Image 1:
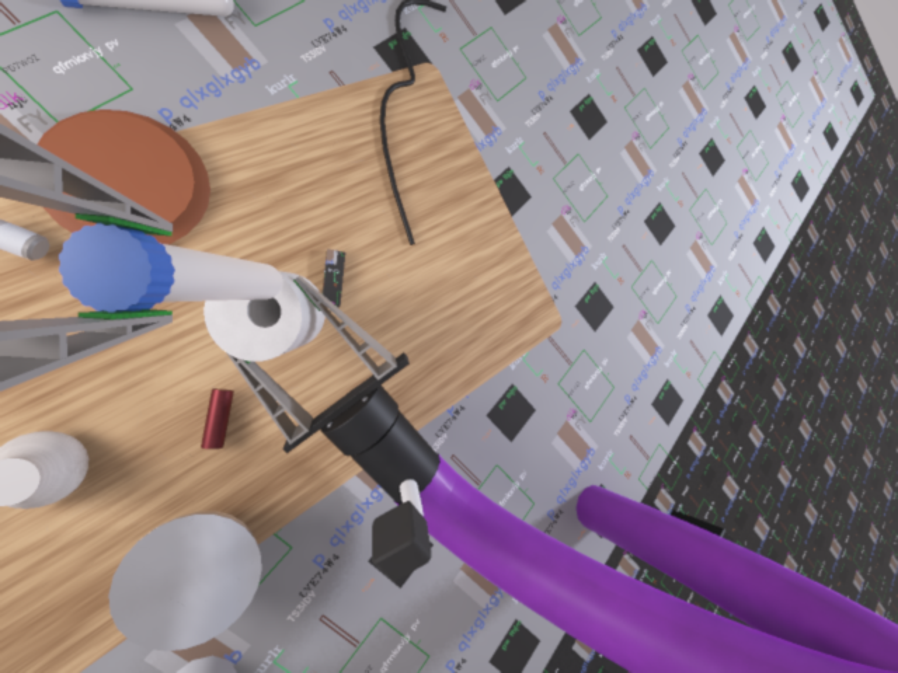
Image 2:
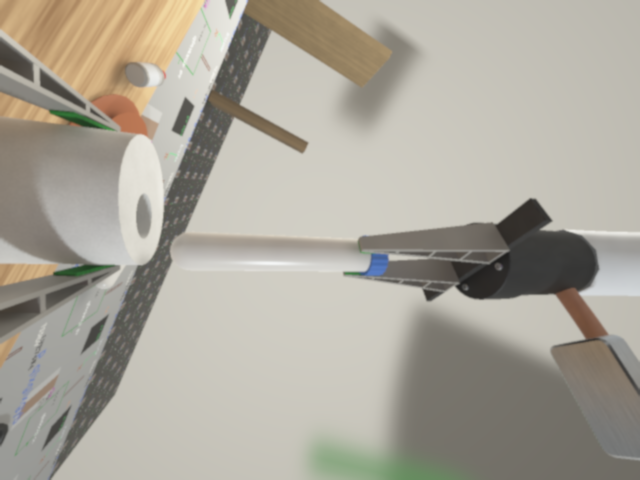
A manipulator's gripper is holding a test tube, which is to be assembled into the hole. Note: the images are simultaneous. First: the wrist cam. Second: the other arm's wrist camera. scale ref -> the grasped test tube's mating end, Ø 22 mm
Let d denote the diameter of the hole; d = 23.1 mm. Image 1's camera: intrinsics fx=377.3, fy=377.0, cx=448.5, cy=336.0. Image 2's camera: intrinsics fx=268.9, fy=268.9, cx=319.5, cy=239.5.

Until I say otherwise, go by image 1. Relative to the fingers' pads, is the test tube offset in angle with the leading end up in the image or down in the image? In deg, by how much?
0 deg

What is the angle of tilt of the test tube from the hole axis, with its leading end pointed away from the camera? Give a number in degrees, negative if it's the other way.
0

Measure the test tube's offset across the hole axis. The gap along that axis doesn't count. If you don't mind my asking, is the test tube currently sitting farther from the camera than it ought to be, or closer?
closer

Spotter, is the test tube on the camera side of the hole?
Yes
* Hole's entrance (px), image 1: [264, 311]
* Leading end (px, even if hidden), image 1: [270, 282]
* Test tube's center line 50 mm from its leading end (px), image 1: [232, 279]
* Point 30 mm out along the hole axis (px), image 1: [243, 313]
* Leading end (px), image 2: [171, 250]
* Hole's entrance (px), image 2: [144, 216]
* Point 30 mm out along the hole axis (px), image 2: [208, 219]
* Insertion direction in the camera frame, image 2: [-0.96, -0.04, -0.28]
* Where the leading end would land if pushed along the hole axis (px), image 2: [150, 249]
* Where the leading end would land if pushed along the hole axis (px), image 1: [276, 282]
